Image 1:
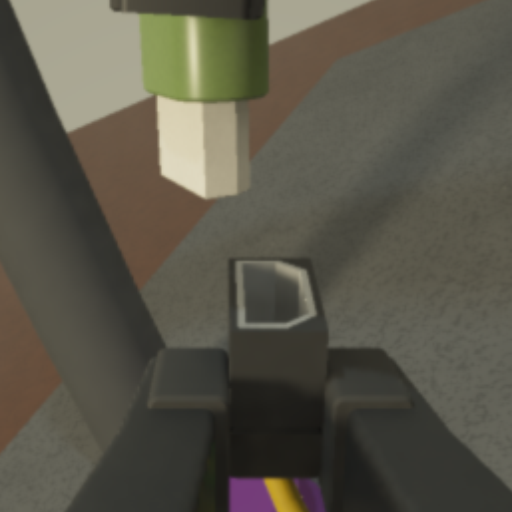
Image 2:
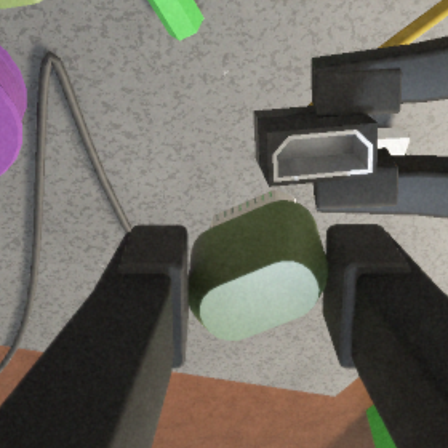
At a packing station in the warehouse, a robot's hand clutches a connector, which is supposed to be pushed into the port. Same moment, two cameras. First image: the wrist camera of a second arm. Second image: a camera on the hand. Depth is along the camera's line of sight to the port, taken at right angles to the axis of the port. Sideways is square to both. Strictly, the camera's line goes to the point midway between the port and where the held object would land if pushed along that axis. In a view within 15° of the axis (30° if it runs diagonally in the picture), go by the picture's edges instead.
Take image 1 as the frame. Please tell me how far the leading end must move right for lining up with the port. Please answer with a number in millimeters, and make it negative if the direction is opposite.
10
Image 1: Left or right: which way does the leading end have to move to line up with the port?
right
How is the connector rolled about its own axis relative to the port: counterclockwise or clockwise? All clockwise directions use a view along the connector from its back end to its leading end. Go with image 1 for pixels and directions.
counterclockwise
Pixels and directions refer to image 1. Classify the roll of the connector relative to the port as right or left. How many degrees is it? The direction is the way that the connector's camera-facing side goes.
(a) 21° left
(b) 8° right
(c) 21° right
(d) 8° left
c
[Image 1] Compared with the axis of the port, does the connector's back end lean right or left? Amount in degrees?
left, 2°
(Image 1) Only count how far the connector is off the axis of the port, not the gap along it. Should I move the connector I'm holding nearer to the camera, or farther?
I should move it nearer.
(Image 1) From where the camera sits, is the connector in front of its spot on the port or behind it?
behind
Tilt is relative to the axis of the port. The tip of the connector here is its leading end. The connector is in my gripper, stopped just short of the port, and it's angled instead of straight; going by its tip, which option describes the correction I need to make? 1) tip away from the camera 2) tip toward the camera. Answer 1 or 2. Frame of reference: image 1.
1
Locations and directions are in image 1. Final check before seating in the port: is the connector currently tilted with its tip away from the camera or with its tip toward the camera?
It is tilted with its tip 6° toward the camera.
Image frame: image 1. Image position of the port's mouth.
(274, 291)
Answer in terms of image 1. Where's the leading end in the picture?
(207, 183)
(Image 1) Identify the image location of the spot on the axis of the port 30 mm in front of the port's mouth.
(280, 72)
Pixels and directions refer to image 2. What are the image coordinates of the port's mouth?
(322, 155)
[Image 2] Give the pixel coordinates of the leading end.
(251, 217)
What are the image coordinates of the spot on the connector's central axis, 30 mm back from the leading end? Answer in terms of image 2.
(257, 283)
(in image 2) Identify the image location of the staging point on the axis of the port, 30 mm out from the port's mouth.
(358, 199)
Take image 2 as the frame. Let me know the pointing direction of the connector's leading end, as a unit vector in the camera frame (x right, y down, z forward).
[0.03, -0.42, 0.91]
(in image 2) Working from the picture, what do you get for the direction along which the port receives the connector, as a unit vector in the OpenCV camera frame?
[-0.07, -0.38, 0.92]
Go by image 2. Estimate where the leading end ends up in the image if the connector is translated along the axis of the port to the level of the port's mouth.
(245, 202)
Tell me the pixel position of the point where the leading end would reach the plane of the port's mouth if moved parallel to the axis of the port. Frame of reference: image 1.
(207, 245)
